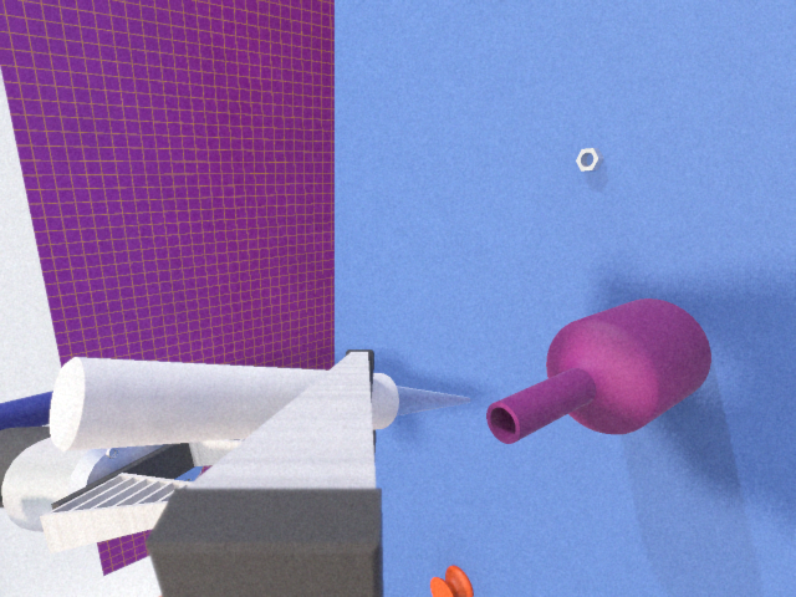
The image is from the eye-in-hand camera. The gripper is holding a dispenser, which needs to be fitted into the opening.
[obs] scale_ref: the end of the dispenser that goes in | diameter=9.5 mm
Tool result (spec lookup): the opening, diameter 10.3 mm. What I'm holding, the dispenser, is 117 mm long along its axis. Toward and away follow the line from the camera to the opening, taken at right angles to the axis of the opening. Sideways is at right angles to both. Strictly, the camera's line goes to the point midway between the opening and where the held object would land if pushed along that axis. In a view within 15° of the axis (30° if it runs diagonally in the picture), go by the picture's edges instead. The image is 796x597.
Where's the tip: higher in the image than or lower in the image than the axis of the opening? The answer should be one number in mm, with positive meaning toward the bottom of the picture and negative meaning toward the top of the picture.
-11.1
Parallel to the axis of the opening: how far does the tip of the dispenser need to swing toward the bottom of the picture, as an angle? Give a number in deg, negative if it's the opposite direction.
-11
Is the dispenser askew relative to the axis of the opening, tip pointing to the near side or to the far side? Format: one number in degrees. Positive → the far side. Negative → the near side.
+18
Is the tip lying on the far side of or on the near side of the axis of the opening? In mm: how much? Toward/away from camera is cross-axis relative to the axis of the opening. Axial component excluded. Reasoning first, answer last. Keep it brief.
Tip at x=468, y=400, opening at x=502, y=423
Gap along the axis ≈ 0.5 mm
Pushed straight in, it lands at x=469, y=399
Its miss has a component of 19.9 px to the far side
Scale that way ≈ 2.04 px/mm
Offset = 19.9 / 2.04 = 9.8 mm
Answer: 9.8 mm to the far side
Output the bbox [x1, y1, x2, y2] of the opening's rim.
[490, 407, 515, 438]
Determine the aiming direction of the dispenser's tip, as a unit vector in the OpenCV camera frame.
[0.67, 0.15, 0.73]
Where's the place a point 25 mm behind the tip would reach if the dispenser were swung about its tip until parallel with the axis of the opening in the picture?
x=412, y=423
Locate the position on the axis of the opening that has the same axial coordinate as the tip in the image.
x=501, y=423
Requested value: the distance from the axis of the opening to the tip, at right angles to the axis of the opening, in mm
14.8
